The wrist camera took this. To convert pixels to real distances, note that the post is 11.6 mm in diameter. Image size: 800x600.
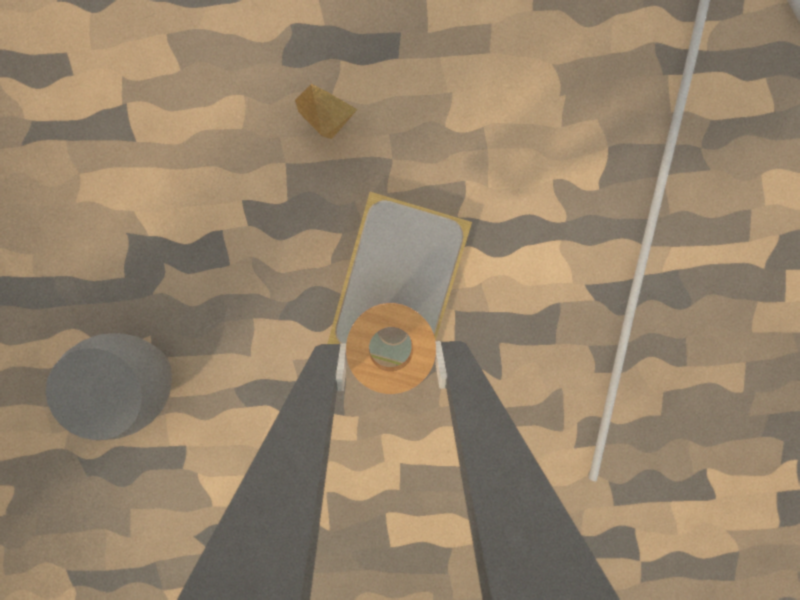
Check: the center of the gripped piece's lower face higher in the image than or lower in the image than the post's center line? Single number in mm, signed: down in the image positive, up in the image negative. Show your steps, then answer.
Leading end at x=390, y=345, post at x=393, y=330
Gap along the axis ≈ 28.5 mm
Pushed straight on, it lands at x=390, y=327
Its miss has a component of 2.5 px up in the image
Scale that way ≈ 2.76 px/mm
Offset = 2.5 / 2.76 = 0.9 mm
=> -0.9

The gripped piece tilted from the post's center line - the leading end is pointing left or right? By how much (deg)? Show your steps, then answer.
Leading end at x=390, y=345
10 mm back along its center line: x=391, y=352
If it were straight, that would be at x=390, y=354
The difference has a component of 1.4 px right
At about 3.84 px/mm, that's 1.4 / 3.84 = 0.4 mm
Its rear end leans asin(0.4 / 10) = 2° that way, so its leading end points left
=> 2° left

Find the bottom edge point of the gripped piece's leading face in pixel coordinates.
x=390, y=388

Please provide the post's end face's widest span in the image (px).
28

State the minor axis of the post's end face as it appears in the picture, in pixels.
27

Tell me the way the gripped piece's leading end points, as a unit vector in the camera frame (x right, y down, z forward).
[-0.05, -0.03, 1.00]
